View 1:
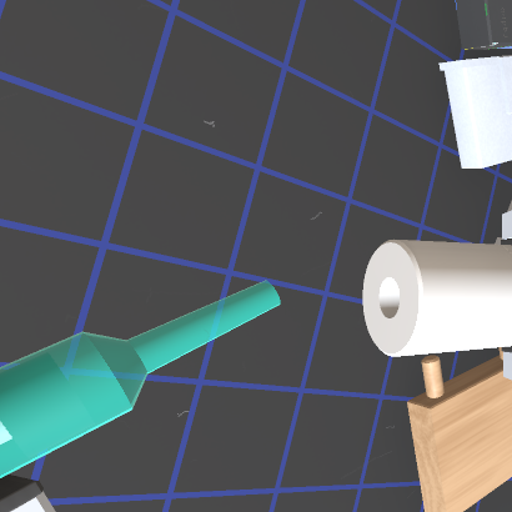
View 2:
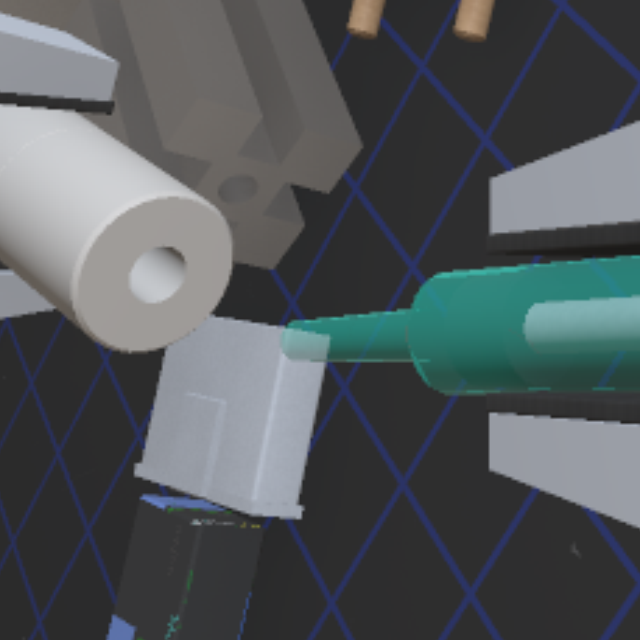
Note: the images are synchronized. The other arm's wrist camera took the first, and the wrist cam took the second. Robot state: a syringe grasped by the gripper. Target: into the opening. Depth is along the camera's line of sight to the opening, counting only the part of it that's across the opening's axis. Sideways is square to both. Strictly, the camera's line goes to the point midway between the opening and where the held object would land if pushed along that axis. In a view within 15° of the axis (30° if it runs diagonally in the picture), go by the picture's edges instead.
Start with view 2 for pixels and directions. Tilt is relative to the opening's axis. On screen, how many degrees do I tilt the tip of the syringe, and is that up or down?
24°, up

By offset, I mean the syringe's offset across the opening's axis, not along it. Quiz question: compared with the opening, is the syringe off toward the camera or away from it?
Away from it
